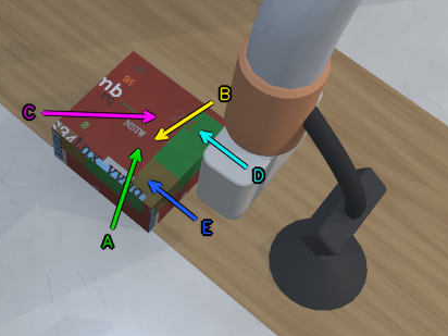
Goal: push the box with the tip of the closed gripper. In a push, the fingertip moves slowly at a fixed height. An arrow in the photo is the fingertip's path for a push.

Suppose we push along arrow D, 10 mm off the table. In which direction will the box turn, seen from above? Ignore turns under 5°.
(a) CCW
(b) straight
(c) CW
a

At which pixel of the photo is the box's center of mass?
(140, 140)

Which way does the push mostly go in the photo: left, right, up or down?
left
